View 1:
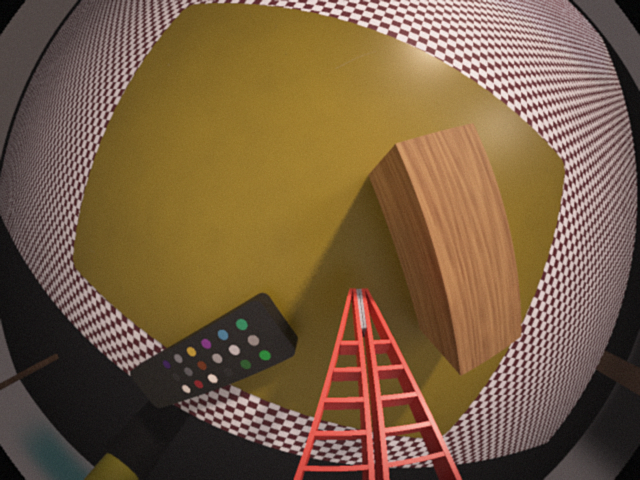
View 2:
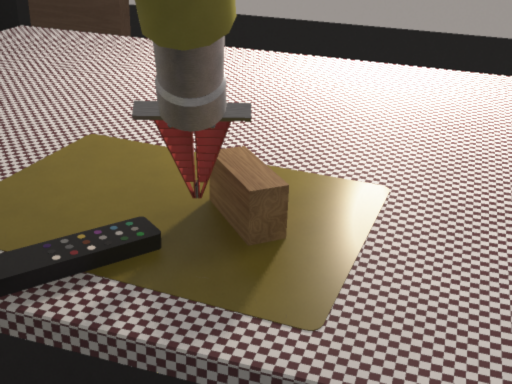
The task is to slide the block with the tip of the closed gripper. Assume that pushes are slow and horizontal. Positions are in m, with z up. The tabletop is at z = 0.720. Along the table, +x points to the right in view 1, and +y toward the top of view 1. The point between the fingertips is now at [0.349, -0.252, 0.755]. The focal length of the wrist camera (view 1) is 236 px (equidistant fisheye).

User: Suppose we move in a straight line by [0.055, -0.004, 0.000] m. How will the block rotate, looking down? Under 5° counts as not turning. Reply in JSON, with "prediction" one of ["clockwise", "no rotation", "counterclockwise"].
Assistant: {"prediction": "counterclockwise"}

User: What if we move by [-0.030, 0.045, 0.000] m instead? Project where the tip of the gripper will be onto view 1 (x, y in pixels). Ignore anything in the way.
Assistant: [292, 197]
